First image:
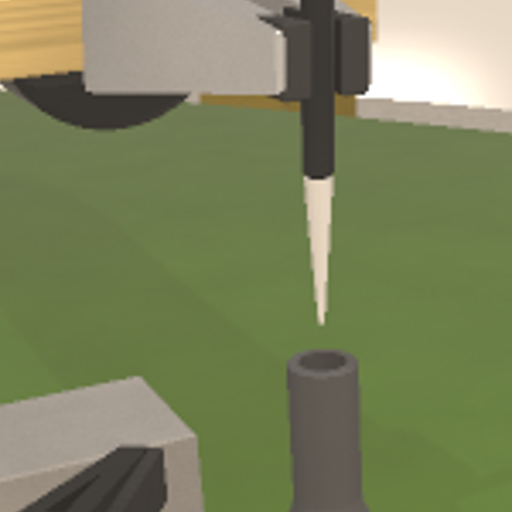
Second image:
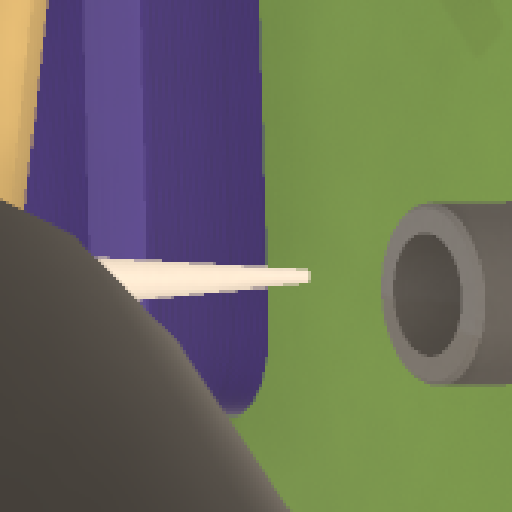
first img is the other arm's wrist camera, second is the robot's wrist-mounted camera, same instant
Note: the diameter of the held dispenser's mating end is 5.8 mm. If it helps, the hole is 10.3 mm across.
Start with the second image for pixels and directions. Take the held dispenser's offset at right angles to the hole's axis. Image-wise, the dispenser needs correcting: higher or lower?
Lower

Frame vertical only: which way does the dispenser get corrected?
Toward the bottom

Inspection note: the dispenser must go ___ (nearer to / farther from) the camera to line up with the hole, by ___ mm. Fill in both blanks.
Nearer to, 1.3 mm

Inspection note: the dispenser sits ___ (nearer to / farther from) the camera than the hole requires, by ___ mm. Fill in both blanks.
Farther from, 1.3 mm
